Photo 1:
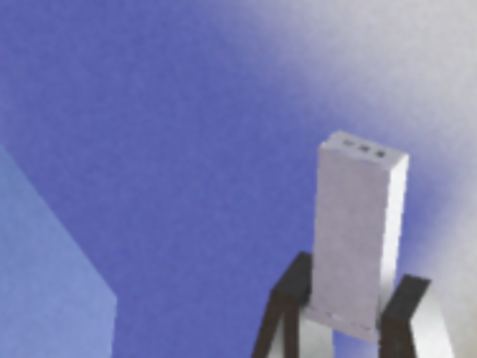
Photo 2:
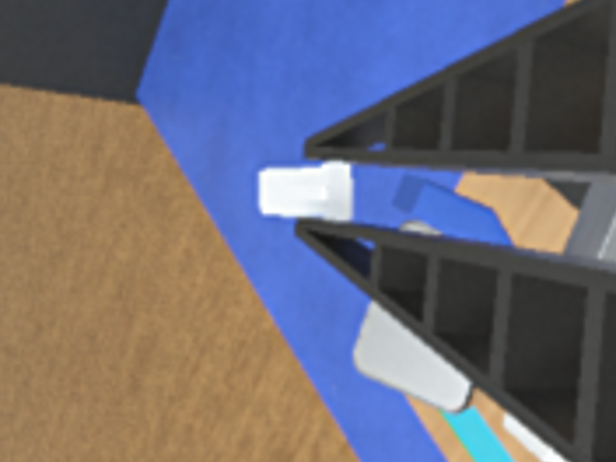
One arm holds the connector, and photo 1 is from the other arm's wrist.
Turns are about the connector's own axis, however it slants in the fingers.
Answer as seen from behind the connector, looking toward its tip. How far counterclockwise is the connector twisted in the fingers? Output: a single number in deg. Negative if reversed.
7
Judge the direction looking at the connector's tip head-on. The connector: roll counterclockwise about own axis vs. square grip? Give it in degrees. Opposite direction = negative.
-7
